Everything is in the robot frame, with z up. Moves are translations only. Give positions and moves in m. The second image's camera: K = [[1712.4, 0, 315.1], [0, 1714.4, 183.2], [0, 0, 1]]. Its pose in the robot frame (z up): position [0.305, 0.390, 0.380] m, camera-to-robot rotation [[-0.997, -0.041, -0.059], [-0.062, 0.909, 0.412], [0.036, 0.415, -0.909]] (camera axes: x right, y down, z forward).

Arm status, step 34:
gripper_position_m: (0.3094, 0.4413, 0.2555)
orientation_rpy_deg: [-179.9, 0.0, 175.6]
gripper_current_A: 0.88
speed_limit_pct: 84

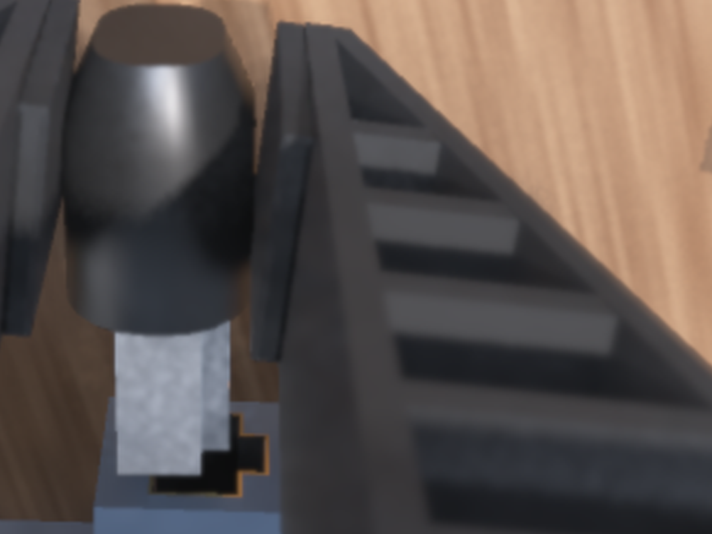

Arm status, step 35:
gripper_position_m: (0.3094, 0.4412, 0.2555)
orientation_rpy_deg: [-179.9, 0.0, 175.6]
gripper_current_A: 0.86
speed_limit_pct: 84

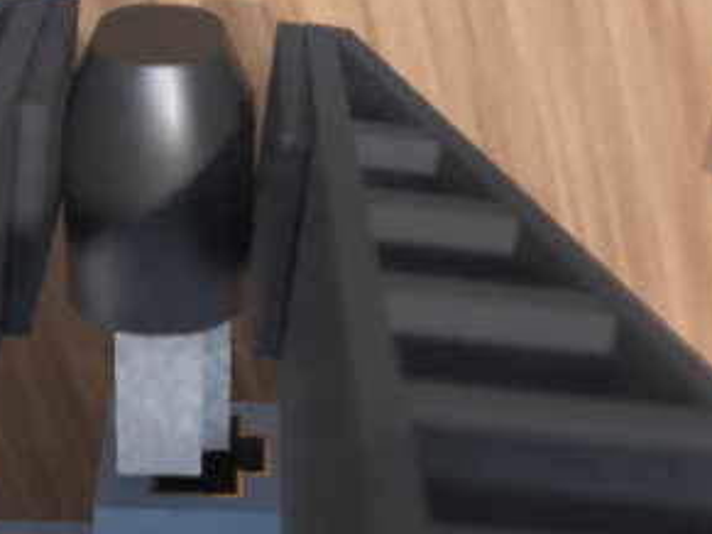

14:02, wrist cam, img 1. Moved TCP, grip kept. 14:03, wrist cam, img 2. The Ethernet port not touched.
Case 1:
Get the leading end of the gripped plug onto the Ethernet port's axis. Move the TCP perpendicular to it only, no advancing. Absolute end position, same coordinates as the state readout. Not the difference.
(0.3064, 0.4412, 0.2558)

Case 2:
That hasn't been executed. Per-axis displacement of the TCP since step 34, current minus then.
(0.0000, -0.0001, 0.0000)
